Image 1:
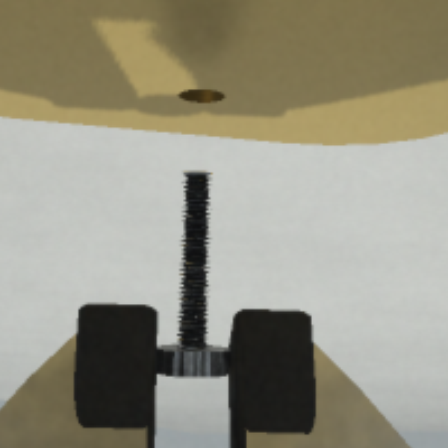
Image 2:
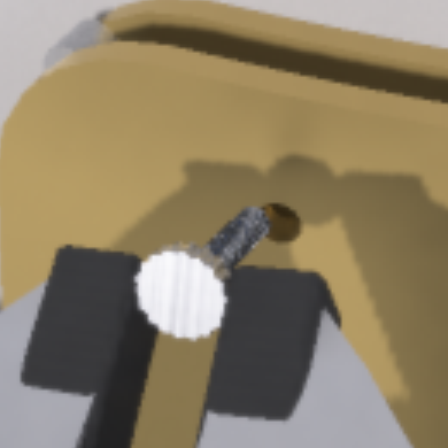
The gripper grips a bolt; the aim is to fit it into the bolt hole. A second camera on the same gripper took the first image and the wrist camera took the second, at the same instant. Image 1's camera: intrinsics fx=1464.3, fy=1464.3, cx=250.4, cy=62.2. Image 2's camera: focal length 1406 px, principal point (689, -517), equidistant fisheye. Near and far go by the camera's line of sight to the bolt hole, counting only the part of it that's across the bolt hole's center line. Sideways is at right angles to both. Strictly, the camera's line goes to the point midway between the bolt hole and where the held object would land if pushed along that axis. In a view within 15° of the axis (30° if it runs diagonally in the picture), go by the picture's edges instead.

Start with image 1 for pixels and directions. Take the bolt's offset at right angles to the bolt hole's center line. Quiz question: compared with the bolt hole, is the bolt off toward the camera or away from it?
Away from it
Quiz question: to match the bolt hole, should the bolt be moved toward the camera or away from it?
Toward it
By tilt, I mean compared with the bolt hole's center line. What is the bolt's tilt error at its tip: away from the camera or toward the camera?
The tip is off by 13° toward the camera.
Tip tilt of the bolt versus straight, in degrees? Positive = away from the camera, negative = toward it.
-13°
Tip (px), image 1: (197, 171)
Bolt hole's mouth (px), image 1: (201, 96)
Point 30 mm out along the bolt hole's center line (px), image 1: (191, 427)
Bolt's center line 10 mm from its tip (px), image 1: (194, 278)
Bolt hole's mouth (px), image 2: (278, 223)
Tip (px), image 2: (254, 221)
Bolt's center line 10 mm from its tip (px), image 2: (217, 258)
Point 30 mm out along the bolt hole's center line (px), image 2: (179, 422)
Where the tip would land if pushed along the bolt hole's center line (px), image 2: (272, 187)
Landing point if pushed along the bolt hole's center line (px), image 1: (199, 107)
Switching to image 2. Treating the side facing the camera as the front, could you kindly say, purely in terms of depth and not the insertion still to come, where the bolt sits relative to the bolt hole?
In front of it
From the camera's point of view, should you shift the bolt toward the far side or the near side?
The far side
